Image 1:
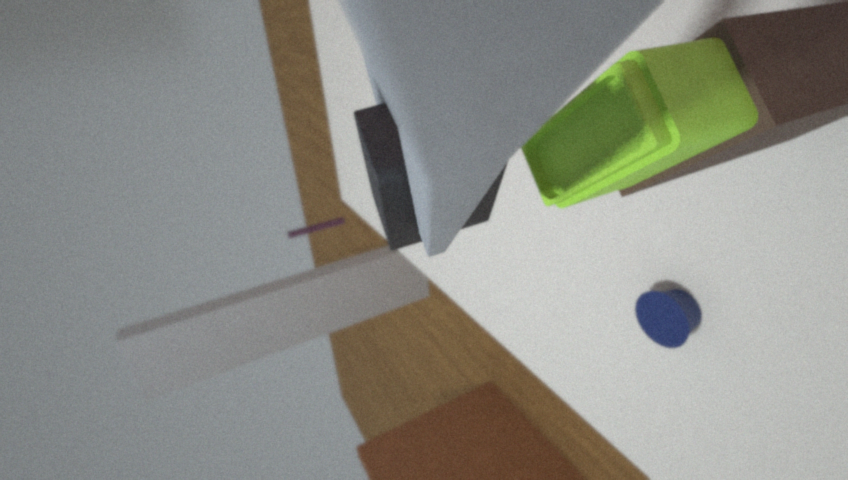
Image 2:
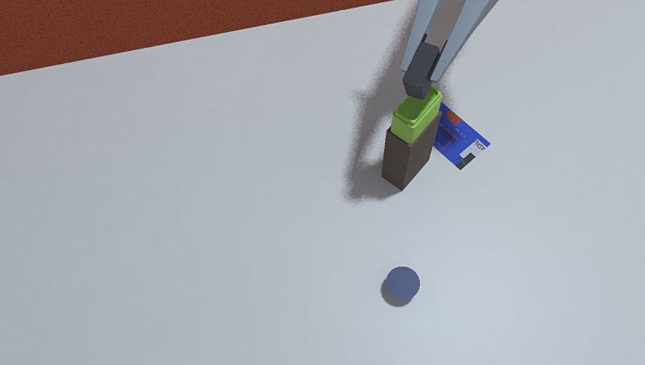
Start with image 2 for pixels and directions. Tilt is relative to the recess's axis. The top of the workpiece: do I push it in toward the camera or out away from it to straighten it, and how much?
Out away from the camera, 14 degrees
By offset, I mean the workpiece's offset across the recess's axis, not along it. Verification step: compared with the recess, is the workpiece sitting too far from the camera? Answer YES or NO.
YES
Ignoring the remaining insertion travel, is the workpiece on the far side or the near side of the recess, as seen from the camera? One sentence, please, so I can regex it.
It is on the far side.
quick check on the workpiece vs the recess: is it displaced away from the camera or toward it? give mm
away from the camera, 4.3 mm
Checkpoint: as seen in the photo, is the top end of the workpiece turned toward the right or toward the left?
left
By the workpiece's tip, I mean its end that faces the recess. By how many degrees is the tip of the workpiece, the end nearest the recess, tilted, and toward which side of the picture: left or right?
10° to the right
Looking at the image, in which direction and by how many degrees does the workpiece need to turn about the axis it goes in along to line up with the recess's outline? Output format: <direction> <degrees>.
clockwise 12
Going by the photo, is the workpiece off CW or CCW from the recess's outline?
It's off 12° CCW.
